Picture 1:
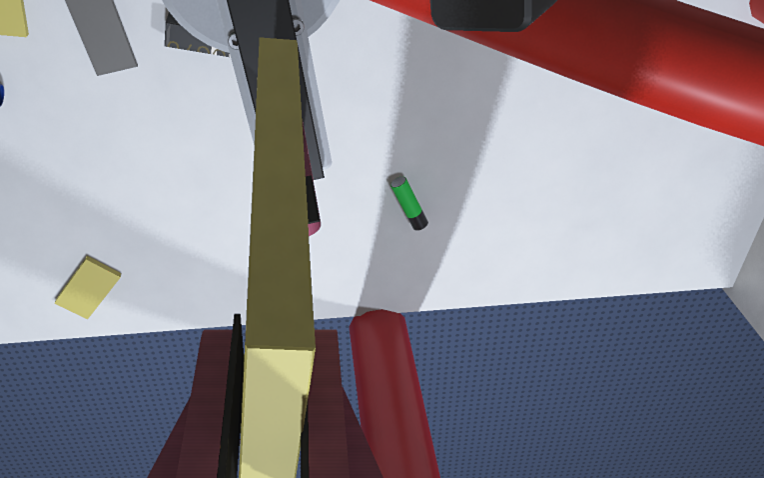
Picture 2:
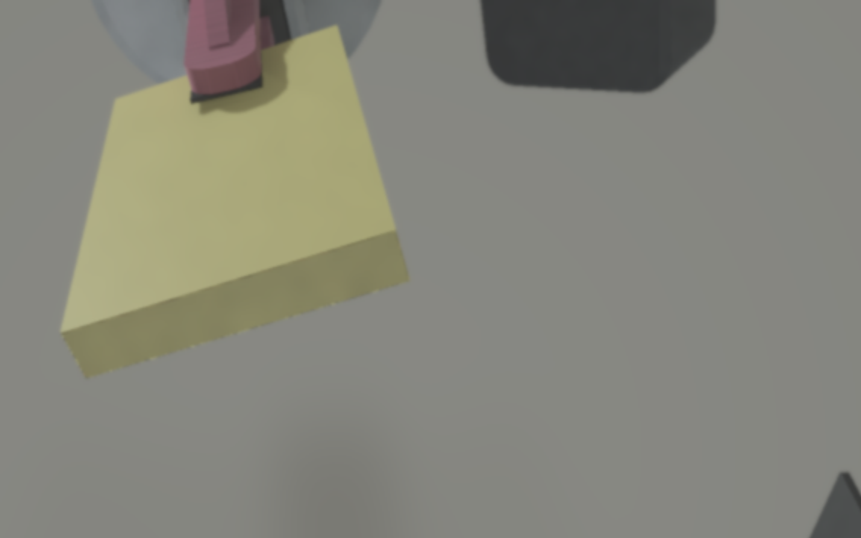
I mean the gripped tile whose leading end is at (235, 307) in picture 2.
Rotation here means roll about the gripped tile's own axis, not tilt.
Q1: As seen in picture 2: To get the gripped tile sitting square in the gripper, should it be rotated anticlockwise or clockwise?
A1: Clockwise
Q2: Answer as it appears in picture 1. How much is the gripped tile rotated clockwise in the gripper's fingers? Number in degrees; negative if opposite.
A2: +5
